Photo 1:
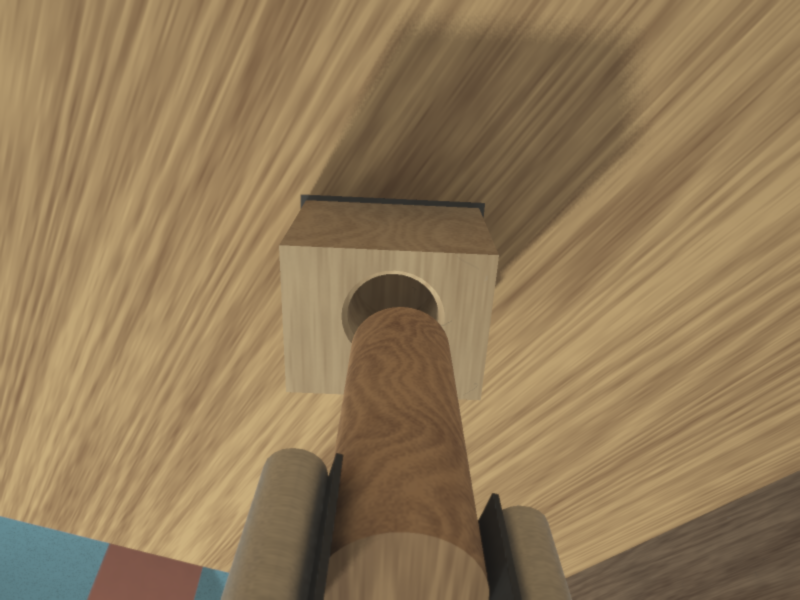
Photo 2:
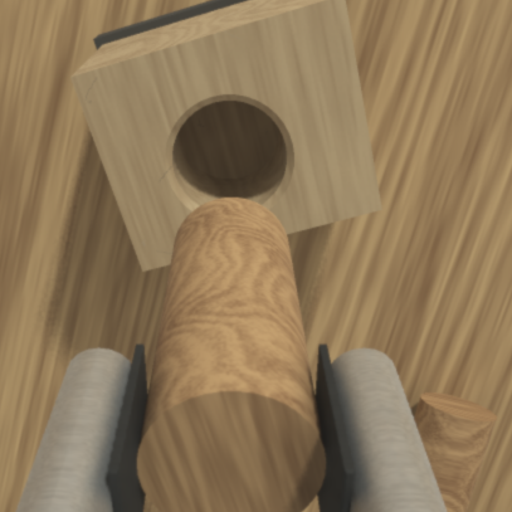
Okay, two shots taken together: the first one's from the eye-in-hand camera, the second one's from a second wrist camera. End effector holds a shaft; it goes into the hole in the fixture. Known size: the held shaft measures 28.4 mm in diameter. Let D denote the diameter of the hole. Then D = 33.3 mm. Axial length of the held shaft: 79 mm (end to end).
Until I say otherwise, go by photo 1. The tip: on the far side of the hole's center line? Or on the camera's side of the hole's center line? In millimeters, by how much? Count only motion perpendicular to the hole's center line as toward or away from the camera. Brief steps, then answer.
Photo 1: tip at [400, 351], hole at [392, 318]
Photo 2: tip at [231, 253], hole at [229, 161]
Let g be the gap along the axis, d the offset away from photo 1's camera, and s the offset to the right in photo 1
s ≈ 2.7 mm
In photo 1 it looks 9.4 mm out along the axis: 0.45 g + 0.89 d - 0.01 s = 9.4
In photo 2 it looks 21.7 mm out along the axis: 0.28 g - 0.92 d + 0.26 s = 21.7
Solving: g = 41.3 mm, d = -10.3 mm
Answer: Camera's side, 10.3 mm

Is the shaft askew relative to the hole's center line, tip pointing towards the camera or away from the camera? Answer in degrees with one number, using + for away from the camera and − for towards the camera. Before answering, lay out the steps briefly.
If it were straight, the shaft would be seen about 30° from end-on
It's seen about 30° from end-on
Its back end leans 30 - 30 = 0°
Answer: 0
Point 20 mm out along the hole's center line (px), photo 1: [391, 345]
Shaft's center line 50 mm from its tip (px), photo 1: [400, 471]
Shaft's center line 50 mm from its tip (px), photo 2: [231, 363]
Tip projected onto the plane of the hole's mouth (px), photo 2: [230, 197]
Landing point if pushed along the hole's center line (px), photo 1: [401, 292]

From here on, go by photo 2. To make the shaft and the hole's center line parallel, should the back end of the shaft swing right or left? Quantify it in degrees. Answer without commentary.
0 deg
